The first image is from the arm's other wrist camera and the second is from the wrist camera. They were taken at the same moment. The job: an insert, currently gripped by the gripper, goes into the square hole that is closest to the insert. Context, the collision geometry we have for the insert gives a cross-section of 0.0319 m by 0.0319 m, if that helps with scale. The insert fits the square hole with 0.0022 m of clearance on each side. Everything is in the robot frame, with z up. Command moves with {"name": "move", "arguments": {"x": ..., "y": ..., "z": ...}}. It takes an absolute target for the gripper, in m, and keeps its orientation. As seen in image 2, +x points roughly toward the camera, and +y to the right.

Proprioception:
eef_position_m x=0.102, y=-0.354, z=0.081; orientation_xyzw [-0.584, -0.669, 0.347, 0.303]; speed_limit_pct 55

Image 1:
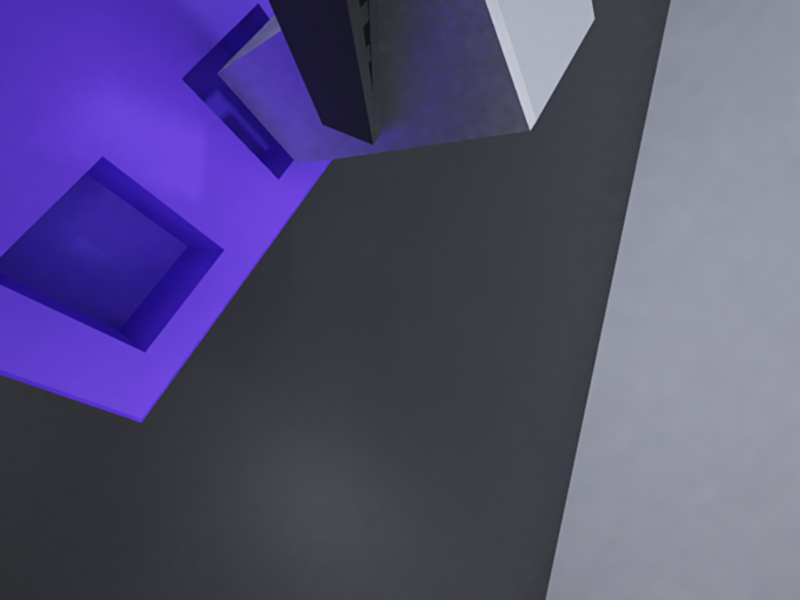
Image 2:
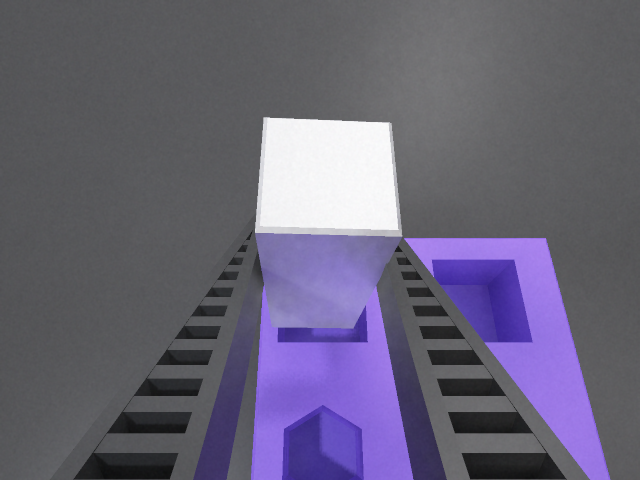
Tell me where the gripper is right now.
x=0.102, y=-0.354, z=0.081
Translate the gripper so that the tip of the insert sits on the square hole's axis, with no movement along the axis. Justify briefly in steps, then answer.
Now at x=0.102, y=-0.354, z=0.081
Move by x=0.002, y=0.004, z=0.000
x: 0.102 + 0.002 = 0.104
y: -0.354 + 0.004 = -0.350
z: 0.081 + 0.000 = 0.081
Answer: {"name": "move", "arguments": {"x": 0.104, "y": -0.350, "z": 0.081}}
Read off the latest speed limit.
55%
